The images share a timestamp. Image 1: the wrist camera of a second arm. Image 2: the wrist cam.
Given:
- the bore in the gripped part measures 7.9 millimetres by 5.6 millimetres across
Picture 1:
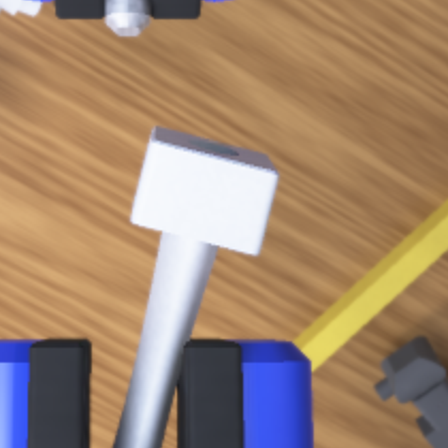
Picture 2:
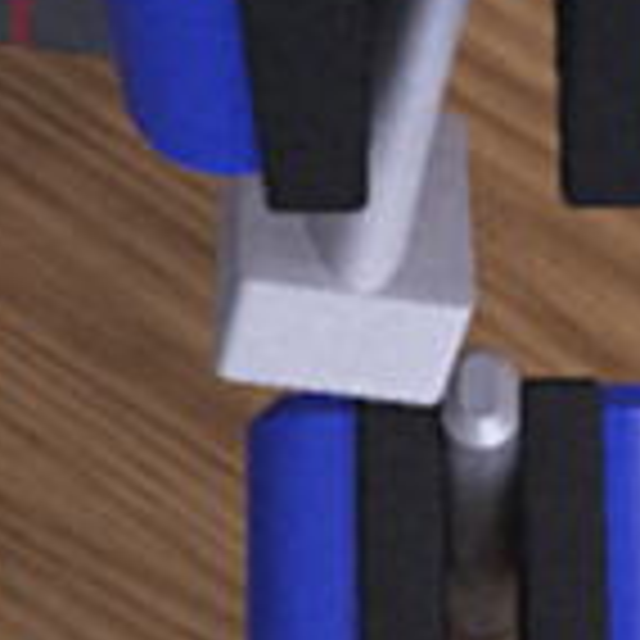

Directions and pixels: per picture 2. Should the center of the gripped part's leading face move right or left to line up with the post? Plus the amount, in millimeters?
9.2 mm right
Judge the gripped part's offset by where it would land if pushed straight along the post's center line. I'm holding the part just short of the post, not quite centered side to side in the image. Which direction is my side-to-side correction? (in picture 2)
Rightward.
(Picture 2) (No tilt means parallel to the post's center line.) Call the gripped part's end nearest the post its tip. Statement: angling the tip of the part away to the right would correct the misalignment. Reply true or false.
true
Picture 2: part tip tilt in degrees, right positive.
-15.1
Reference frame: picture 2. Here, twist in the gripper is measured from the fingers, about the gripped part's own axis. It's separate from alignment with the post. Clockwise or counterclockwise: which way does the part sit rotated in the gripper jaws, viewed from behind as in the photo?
Counterclockwise
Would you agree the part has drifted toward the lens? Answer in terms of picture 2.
No
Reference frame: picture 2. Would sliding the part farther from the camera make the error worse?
Yes
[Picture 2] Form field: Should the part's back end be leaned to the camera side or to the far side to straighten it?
The back end should be leaned 14.4° to the camera side.
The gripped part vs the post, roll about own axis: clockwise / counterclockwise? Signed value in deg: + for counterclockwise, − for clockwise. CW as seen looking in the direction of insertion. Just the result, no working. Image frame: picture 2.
-0.1
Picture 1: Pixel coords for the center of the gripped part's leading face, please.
(213, 147)
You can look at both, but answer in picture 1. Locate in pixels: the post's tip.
(128, 31)
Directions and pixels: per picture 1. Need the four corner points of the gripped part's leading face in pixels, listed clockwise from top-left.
(153, 124), (268, 154), (281, 173), (151, 139)
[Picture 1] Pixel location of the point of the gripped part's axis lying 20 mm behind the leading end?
(167, 326)
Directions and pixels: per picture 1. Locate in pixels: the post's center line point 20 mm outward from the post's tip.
(128, 214)
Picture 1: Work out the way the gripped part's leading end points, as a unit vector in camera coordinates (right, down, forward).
[0.25, -0.97, 0.01]
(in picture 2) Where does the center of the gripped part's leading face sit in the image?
(326, 292)
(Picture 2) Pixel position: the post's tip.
(479, 386)
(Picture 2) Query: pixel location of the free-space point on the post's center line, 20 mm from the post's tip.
(478, 238)
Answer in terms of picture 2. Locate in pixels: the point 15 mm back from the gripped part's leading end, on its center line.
(379, 118)
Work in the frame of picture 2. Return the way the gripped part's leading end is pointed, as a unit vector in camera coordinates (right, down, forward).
[-0.24, 0.70, 0.67]
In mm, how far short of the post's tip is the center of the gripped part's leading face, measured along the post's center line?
12.8 mm
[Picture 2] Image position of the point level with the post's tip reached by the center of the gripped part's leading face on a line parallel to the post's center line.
(336, 384)
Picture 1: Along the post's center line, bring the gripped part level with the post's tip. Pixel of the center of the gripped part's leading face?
(211, 32)
